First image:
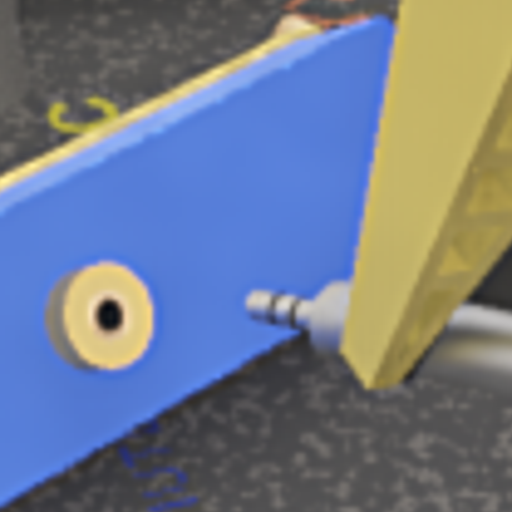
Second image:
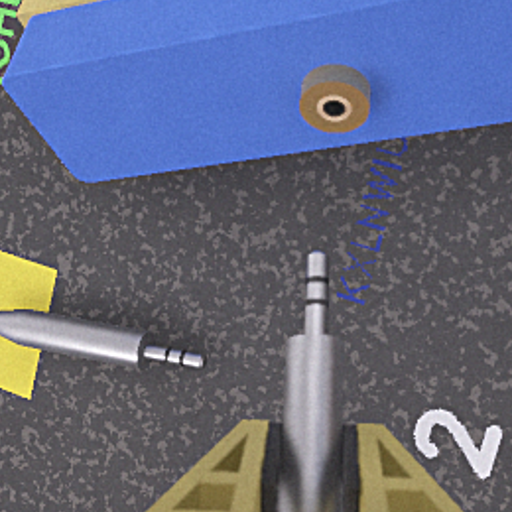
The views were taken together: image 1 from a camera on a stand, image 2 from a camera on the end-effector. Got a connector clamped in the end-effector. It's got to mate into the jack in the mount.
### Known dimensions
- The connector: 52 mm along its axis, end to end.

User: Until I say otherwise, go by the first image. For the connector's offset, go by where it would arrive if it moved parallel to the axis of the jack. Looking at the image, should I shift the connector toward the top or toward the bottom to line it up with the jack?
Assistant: Shift it toward the top of the image.

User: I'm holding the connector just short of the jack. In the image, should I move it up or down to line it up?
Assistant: up

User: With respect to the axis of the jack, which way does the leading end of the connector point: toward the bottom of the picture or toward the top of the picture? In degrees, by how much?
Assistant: 13.6° up

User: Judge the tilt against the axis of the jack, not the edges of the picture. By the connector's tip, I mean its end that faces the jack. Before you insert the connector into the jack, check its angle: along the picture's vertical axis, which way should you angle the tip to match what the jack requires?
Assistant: Down

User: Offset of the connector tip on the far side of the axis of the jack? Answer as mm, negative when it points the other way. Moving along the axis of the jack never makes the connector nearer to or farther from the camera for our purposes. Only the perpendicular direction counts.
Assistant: -0.3

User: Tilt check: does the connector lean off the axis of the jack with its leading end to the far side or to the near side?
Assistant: Near side

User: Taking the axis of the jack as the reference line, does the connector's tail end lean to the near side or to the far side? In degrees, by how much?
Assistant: 2.7° to the far side
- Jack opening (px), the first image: (109, 315)
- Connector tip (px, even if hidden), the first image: (255, 305)
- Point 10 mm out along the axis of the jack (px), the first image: (155, 306)
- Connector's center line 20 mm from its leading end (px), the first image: (377, 328)
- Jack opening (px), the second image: (334, 108)
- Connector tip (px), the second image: (318, 254)
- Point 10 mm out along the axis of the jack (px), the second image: (329, 150)
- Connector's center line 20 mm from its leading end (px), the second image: (314, 382)
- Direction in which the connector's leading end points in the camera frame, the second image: [0.03, -0.93, 0.37]
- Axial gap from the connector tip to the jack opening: 29.8 mm
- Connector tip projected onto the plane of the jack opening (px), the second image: (332, 116)
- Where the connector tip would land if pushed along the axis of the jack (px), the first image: (109, 331)

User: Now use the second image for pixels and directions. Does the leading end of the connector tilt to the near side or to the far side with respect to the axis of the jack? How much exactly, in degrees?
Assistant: 13.4° to the near side
